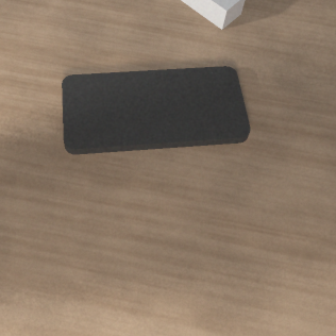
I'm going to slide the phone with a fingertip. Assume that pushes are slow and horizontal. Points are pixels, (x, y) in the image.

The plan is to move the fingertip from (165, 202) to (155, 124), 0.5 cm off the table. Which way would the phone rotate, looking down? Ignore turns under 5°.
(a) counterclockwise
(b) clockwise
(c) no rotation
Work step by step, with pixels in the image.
In the image, it goes mostly up.
The center of mass is at (154, 108).
The push's line passes through the center of mass.
Pushing up, through the center of mass, slides it with almost no turn.
Answer: c
